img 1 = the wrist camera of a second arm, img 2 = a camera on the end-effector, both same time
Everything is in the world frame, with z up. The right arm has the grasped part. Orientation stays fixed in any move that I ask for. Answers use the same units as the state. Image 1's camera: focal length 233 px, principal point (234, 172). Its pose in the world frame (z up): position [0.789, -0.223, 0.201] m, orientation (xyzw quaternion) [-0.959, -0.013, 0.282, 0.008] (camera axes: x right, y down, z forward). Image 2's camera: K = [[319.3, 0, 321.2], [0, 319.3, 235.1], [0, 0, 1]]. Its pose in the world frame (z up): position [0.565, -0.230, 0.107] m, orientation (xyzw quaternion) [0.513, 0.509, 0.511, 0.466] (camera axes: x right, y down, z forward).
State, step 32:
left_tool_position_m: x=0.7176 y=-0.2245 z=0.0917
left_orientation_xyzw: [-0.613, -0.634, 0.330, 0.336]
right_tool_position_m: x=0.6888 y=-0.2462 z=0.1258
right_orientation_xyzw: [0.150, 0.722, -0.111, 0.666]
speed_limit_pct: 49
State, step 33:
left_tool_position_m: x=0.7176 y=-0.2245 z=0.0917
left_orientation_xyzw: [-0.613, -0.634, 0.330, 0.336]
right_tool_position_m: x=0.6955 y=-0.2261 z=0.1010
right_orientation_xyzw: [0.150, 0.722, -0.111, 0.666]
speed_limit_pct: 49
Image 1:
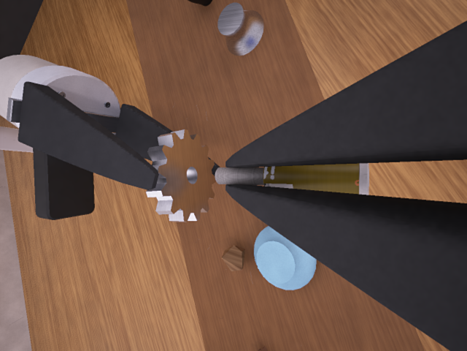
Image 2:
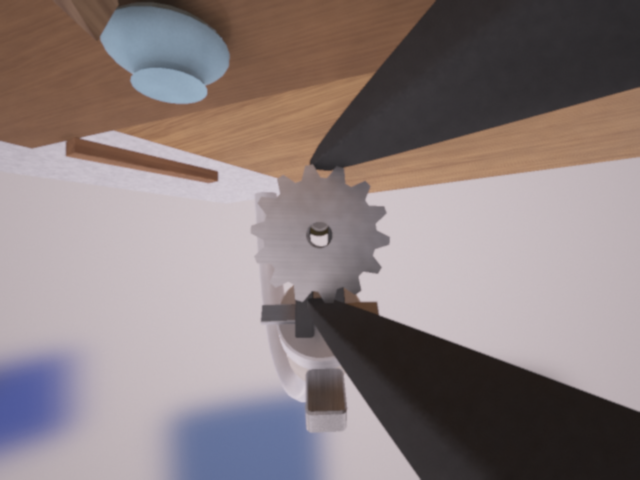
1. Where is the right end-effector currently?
x=0.6955 y=-0.2261 z=0.1010

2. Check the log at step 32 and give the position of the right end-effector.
x=0.6888 y=-0.2462 z=0.1258

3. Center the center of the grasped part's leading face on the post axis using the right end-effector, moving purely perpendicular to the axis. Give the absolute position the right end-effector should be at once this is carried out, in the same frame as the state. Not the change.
x=0.6951 y=-0.2262 z=0.0954
